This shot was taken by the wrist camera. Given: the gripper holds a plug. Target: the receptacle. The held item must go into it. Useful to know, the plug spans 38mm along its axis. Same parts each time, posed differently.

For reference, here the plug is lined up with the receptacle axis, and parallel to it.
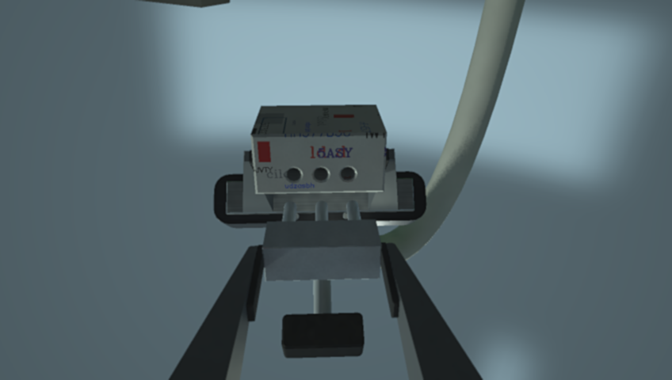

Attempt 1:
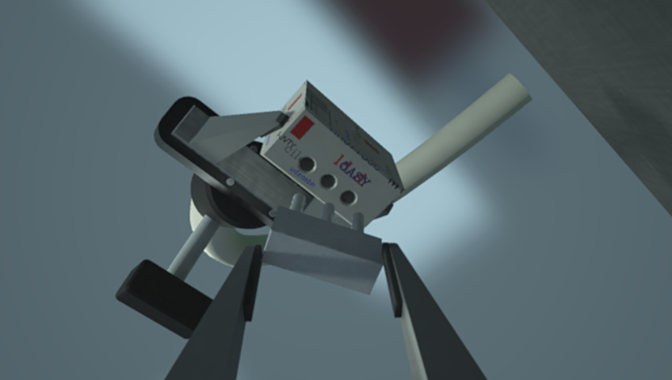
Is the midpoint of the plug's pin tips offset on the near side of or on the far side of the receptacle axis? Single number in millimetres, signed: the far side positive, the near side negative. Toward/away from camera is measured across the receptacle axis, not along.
0.3
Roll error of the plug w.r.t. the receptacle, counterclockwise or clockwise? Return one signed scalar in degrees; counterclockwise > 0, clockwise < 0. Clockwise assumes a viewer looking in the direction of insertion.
23.6
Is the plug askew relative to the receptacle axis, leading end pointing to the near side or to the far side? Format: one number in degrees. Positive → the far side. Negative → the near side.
1.6
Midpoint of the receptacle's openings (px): (328, 181)

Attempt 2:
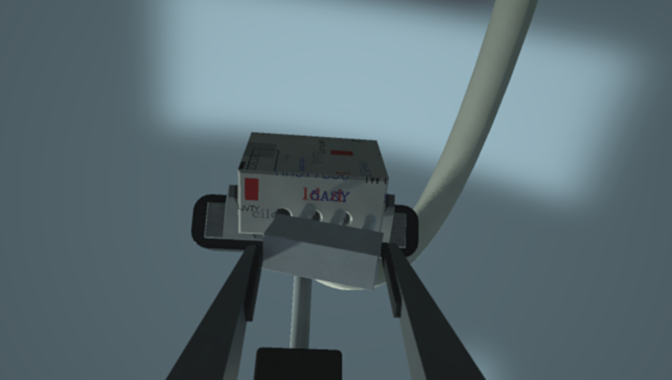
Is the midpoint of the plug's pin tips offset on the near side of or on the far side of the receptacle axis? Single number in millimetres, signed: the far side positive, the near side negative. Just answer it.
-3.8
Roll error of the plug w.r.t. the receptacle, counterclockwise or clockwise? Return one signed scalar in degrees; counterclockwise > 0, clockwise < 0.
-0.8
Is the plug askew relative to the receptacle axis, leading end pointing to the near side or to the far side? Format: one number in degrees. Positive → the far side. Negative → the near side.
6.0
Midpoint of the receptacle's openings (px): (312, 217)

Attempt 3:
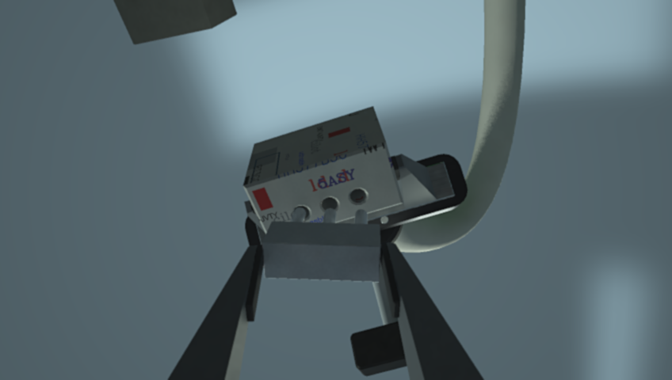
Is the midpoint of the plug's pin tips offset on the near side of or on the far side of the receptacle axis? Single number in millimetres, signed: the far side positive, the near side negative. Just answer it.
0.2
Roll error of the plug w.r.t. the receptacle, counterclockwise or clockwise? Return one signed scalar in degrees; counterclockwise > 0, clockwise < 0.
-17.6
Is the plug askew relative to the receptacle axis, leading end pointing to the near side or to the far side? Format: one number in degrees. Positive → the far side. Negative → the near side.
8.1
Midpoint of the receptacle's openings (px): (329, 205)

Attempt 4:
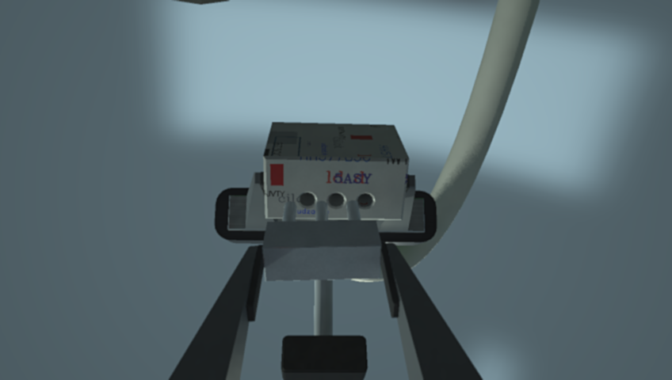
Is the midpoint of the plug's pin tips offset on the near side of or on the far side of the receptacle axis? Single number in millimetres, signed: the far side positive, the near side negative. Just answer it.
-4.0
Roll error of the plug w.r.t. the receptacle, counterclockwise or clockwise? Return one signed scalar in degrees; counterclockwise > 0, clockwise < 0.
2.2
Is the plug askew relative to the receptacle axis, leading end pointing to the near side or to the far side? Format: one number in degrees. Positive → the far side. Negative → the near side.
0.0
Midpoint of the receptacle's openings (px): (336, 200)

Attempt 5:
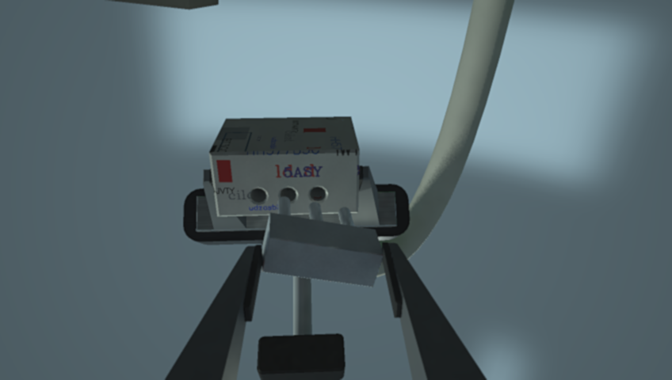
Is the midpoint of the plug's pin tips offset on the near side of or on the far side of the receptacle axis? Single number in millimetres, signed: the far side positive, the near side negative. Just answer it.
0.1
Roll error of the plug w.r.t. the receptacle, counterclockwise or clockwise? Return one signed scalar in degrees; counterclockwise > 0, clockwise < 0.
-14.4
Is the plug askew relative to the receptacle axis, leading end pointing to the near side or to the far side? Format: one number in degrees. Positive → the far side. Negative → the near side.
0.8
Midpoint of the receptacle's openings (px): (288, 195)

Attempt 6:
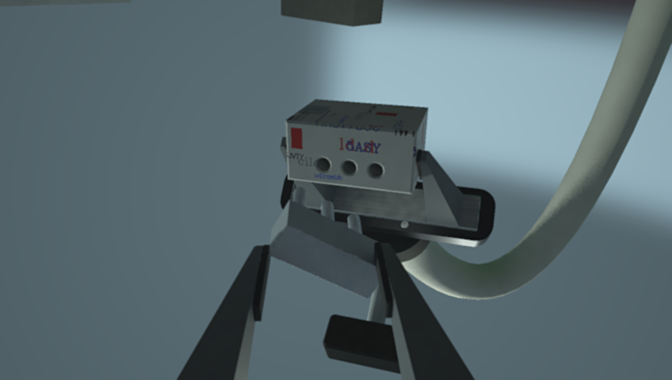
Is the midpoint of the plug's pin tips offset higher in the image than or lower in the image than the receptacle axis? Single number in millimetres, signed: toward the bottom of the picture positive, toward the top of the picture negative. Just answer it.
4.2
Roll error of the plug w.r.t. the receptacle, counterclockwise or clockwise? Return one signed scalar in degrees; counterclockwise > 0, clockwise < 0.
-30.3
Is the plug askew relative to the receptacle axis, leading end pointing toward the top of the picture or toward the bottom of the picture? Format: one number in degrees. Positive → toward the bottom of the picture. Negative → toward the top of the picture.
-2.7
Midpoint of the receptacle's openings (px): (348, 167)

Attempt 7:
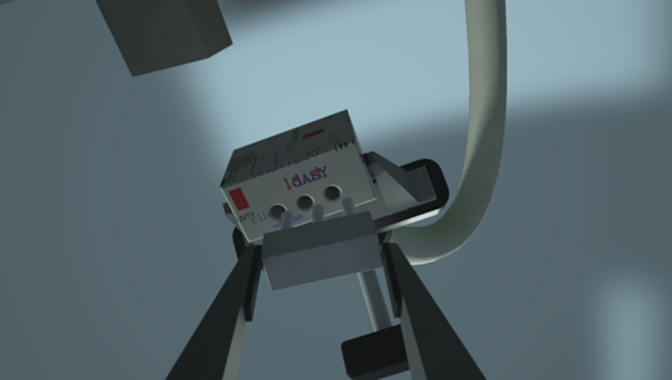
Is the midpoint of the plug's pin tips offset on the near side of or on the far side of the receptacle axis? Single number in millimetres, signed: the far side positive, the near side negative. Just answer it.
-2.7
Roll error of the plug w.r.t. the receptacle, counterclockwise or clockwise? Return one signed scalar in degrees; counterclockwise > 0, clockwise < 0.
-8.2
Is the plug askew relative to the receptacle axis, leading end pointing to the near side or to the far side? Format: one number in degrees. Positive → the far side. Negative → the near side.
1.4
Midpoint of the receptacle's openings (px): (305, 203)
